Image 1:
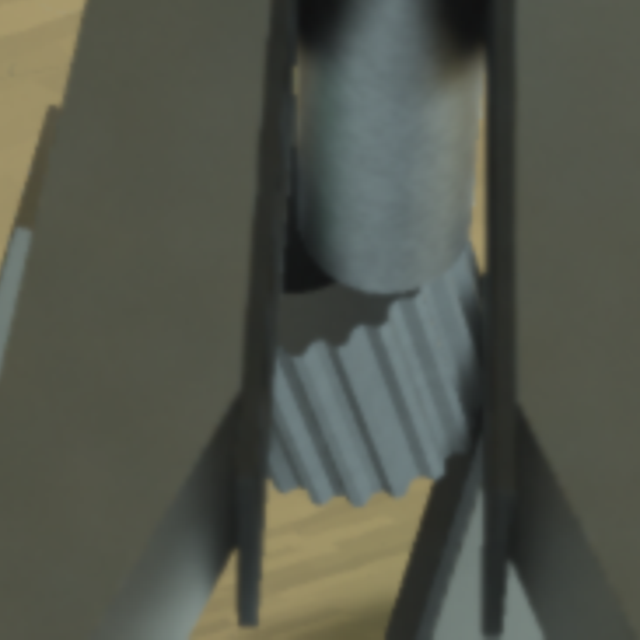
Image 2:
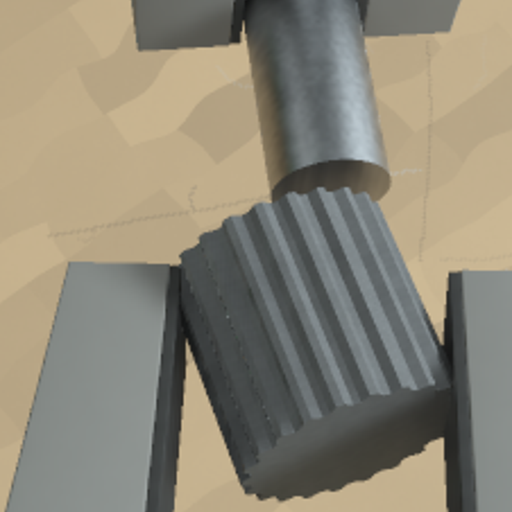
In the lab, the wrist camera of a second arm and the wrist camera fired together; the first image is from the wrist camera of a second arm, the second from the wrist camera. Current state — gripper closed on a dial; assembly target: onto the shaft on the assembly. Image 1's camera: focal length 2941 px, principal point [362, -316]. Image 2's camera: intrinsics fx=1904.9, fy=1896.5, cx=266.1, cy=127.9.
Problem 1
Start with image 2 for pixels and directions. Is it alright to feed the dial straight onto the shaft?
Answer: Not yet. Swing the dial's rear end 12.2° left, pivoting on its leading end. Shift the dial 4.5 mm right and 1.0 mm towards the camera. Then slide it straight on.
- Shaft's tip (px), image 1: [385, 216]
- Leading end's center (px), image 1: [300, 218]
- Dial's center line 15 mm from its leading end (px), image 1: [359, 371]
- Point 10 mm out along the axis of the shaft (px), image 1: [381, 320]
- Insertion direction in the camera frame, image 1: [0.01, -0.67, -0.74]
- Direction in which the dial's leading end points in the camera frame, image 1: [-0.20, -0.68, -0.71]
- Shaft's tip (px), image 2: [331, 189]
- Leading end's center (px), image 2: [275, 251]
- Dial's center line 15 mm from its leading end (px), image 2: [353, 443]
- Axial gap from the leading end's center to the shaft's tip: 3.5 mm
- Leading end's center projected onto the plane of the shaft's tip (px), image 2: [268, 207]
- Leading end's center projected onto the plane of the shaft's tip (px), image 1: [300, 180]
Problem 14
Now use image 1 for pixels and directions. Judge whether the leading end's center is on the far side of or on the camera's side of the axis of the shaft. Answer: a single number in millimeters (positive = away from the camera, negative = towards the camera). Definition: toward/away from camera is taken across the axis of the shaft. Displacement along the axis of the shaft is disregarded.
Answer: 2.0
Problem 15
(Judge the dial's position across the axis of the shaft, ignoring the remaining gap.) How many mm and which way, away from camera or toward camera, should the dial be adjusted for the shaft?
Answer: 2.0 mm toward the camera.
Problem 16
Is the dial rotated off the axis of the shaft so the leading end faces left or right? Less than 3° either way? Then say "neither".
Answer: Left
